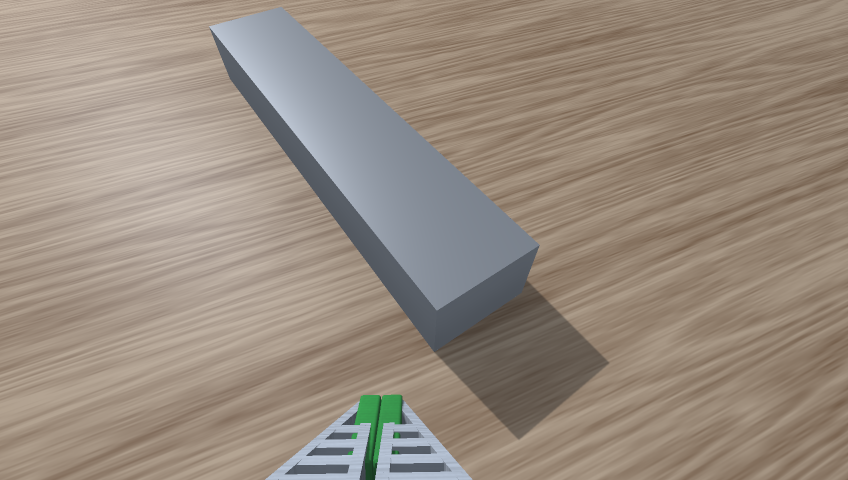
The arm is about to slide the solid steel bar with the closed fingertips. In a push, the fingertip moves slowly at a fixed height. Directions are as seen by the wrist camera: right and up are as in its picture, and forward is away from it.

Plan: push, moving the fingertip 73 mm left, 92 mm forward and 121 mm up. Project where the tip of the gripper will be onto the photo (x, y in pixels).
(251, 91)

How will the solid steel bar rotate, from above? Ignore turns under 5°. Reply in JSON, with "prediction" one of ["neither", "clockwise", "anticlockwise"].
{"prediction": "neither"}

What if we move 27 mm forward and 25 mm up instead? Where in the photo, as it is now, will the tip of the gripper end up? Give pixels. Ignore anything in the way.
(390, 306)

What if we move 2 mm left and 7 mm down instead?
(375, 442)
